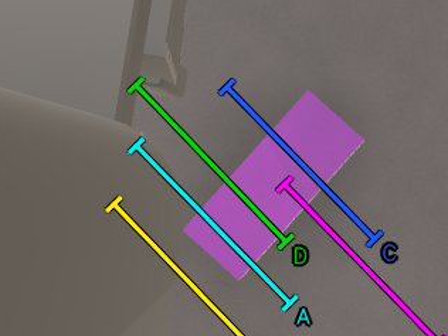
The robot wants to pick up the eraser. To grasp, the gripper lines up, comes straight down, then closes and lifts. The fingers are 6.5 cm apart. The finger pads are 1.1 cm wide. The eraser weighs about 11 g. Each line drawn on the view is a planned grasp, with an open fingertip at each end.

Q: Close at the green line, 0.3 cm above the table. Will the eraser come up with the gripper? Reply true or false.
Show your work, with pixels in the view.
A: Open fingertips: [136, 85] and [285, 241]
Way in: clear.
The fingers overlap it by 0.9 cm from their tips.
Width at the pads: 2.4 cm
Once gripped, the pads press on it about 5° from head-on.
Weight: about 11 g
Center of mass: [275, 184], 1.0 cm horizontally from the middle of where it's gripped
The pads can hold that.
Answer: true
